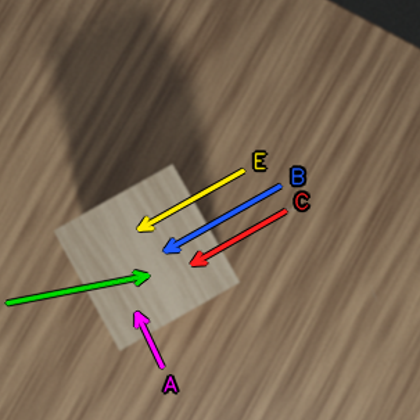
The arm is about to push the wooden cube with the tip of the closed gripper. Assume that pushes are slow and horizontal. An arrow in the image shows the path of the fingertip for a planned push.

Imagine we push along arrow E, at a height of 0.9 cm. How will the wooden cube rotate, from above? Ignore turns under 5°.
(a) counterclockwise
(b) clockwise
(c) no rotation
a
